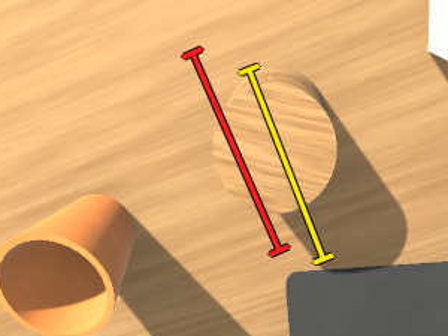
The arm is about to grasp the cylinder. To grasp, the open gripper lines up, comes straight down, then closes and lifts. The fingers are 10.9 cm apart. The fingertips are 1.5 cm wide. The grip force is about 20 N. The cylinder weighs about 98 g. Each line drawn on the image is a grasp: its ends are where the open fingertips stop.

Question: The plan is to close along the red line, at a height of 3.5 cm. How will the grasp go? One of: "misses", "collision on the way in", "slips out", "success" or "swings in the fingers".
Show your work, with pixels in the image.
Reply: Open fingertips: (192, 53) and (279, 250)
Way in: clear.
The fingers overlap it by 2.2 cm from their tips.
Width at the pads: 5.6 cm
Once gripped, the pads press on it about 20° from head-on.
Weight: about 98 g
Center of mass: (275, 138), 2.2 cm horizontally from the middle of where it's gripped
The pads can hold that.
Answer: success
